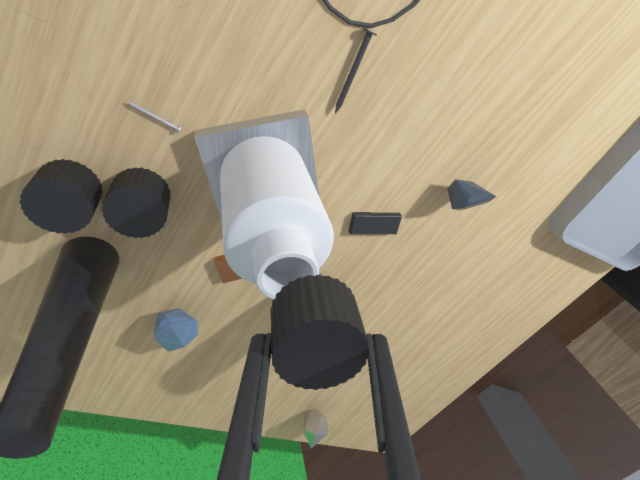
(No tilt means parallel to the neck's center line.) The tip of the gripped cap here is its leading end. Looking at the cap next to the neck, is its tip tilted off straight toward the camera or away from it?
Its tip is tilted off away from the camera.
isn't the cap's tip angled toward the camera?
no
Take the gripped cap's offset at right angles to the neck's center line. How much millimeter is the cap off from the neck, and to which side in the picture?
7 mm to the right
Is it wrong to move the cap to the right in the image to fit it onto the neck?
Yes
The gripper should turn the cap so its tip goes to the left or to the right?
So the tip goes to the left.
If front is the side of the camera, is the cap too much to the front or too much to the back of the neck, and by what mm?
Too much to the back, 4 mm.
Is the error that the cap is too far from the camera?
Yes
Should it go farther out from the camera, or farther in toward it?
Farther in toward the camera, 4 mm.
